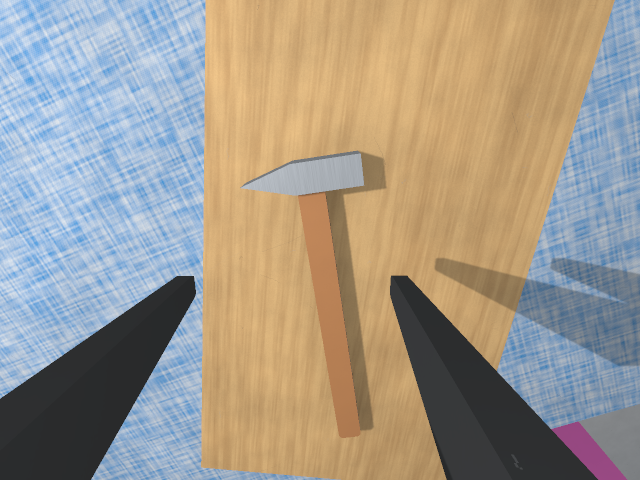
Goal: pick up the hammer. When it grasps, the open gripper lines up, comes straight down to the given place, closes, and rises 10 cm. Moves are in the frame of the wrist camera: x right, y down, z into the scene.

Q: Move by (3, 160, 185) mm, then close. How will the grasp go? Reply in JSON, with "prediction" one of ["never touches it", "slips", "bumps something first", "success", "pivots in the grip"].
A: {"prediction": "never touches it"}
